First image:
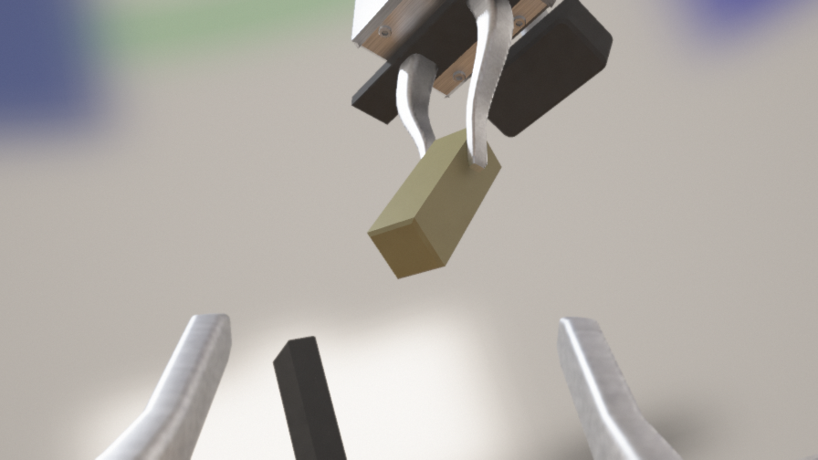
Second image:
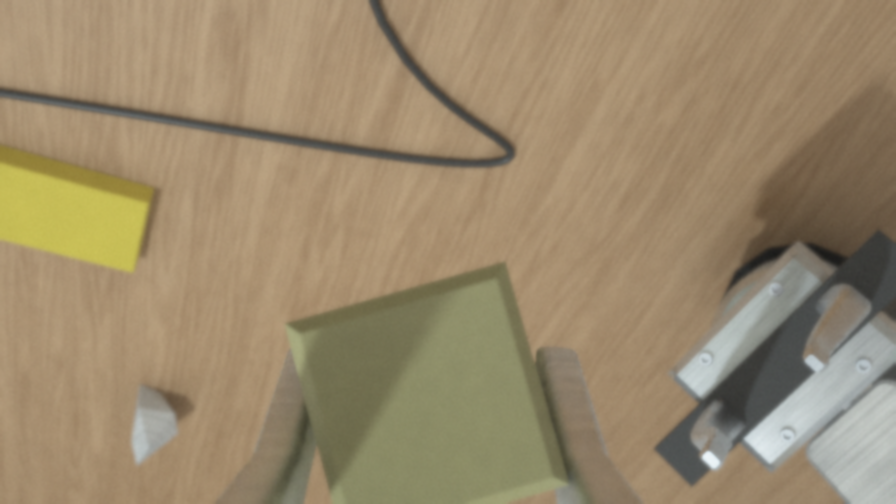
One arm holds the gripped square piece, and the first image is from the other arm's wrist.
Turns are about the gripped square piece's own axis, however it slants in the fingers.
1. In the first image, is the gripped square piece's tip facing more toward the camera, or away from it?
toward
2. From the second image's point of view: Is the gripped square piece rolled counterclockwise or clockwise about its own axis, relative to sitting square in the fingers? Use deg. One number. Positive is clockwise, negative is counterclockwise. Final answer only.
-16.3
